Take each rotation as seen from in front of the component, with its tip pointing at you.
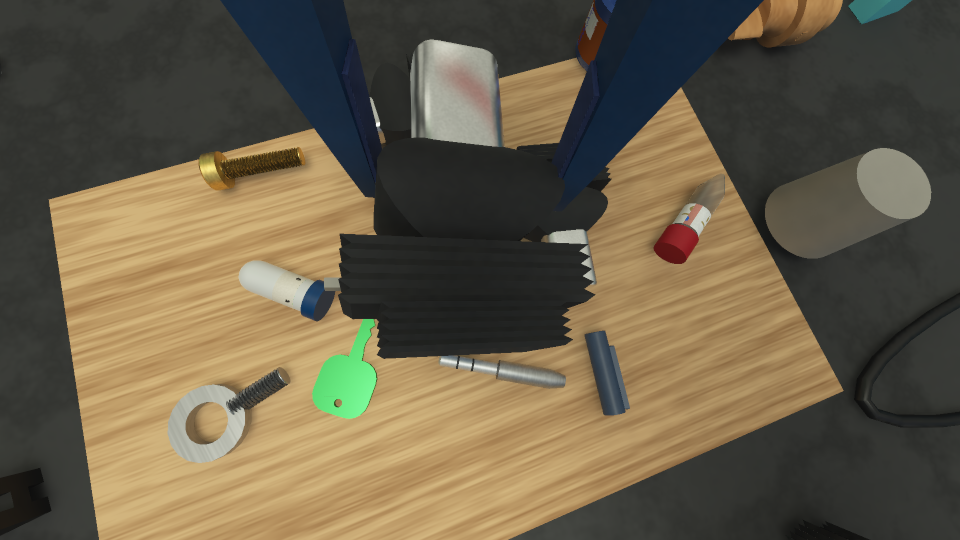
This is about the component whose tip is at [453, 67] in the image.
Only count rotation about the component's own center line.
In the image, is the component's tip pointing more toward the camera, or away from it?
away
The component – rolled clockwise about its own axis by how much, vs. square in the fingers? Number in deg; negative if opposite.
-13
